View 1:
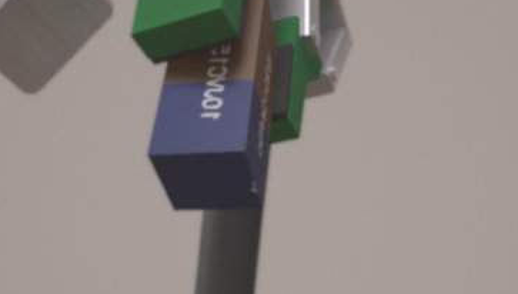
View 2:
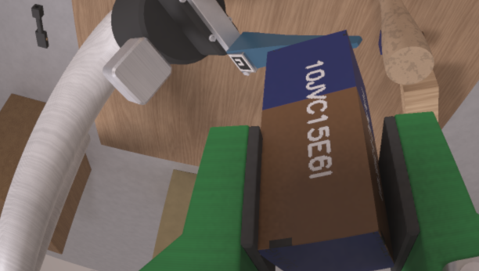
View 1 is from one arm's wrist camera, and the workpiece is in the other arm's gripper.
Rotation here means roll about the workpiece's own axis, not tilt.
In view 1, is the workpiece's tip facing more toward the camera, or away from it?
toward

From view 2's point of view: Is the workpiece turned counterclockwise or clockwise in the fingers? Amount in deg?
15 deg counterclockwise
